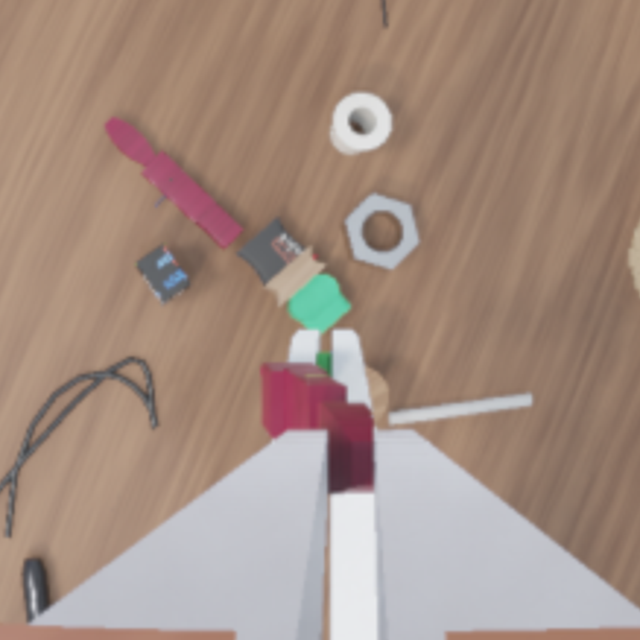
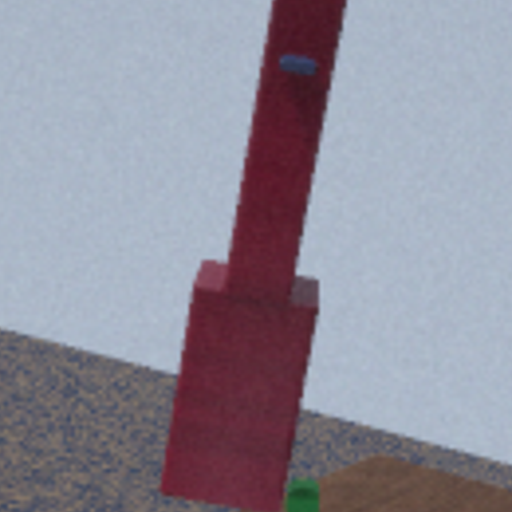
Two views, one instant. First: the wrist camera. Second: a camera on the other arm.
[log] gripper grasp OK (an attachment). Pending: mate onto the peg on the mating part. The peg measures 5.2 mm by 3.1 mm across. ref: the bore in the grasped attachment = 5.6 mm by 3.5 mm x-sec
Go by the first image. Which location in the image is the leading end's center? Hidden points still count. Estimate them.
(287, 393)
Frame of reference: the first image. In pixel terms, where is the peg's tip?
(323, 365)
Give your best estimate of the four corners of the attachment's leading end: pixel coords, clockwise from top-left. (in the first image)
(260, 362), (313, 361), (314, 424), (261, 426)
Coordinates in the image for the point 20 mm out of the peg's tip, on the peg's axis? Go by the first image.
(318, 364)
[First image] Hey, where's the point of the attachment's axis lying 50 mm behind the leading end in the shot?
(324, 428)
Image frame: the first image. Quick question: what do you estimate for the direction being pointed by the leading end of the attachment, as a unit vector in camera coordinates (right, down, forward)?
[-0.17, -0.11, 0.98]
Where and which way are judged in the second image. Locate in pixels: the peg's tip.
(303, 483)
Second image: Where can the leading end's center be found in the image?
(223, 482)
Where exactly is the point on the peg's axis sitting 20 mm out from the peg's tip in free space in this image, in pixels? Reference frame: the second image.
(301, 271)
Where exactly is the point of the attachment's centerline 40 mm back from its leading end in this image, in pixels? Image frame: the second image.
(302, 40)
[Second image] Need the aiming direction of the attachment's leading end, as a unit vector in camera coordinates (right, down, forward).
[-0.18, 0.93, 0.31]
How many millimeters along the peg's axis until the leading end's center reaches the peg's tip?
1.6 mm
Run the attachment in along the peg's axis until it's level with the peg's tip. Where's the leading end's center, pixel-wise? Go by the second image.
(223, 499)
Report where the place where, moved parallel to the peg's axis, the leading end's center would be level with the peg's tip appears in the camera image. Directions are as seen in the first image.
(288, 393)
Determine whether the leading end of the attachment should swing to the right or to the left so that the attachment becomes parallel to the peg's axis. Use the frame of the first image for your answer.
right
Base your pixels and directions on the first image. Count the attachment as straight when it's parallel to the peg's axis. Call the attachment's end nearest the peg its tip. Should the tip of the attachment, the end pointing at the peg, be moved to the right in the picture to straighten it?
Yes
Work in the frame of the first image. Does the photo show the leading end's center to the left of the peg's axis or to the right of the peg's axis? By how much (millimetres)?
left, 7.2 mm
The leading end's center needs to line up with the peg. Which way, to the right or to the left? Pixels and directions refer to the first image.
right
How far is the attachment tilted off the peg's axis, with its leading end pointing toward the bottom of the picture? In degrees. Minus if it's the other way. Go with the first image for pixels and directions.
-5
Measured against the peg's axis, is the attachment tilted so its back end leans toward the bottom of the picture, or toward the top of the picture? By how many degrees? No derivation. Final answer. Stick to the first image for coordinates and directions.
down, 5°
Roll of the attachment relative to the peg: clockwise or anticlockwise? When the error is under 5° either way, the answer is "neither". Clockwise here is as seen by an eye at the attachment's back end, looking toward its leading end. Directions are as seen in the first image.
neither
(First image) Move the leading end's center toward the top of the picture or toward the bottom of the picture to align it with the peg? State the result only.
up
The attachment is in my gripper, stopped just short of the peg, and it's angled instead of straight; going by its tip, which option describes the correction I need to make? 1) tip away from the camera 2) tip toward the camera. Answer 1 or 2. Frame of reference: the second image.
2
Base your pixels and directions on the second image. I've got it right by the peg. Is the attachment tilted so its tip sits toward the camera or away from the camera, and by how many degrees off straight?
Tip away from the camera, 6°
